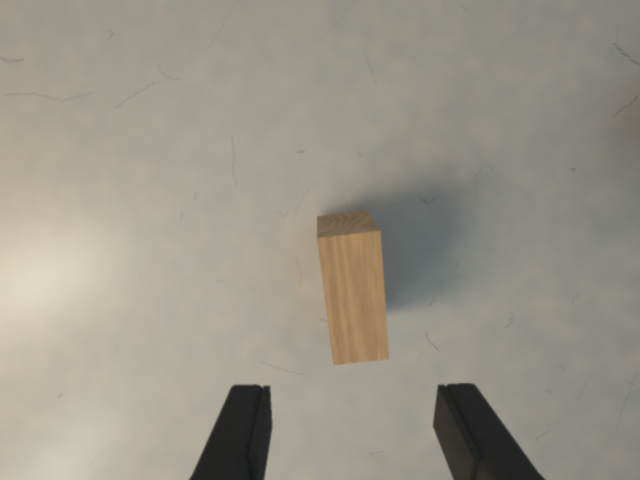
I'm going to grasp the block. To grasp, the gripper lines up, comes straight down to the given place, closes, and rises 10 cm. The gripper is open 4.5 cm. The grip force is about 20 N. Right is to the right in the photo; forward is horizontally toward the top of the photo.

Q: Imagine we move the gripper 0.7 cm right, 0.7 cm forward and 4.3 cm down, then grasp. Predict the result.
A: The fingers miss it, and close on air.

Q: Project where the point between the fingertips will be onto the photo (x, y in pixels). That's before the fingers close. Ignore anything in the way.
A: (361, 305)

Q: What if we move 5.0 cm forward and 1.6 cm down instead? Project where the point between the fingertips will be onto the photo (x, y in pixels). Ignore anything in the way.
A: (352, 214)

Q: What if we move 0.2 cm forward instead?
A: (353, 398)

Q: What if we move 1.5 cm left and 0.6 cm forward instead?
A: (298, 387)

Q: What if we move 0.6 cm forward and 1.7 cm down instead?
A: (348, 347)

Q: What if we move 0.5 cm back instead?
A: (352, 418)

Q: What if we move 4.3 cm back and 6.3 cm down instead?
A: (338, 378)
